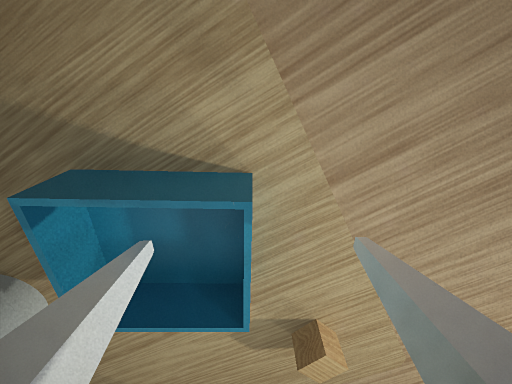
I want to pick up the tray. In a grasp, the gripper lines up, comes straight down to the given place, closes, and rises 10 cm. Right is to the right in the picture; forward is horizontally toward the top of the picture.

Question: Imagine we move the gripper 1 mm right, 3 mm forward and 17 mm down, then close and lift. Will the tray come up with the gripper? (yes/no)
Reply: yes

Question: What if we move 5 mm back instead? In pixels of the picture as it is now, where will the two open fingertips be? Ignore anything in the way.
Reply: (155, 254) and (352, 250)

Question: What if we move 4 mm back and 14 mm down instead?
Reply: (164, 234) and (342, 231)

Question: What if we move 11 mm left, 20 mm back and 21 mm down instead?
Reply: (156, 249) and (315, 246)

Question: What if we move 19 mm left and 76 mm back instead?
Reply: (147, 342) and (301, 338)

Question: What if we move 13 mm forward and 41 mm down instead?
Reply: (175, 185) and (330, 183)

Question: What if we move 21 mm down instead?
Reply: (168, 221) and (338, 218)
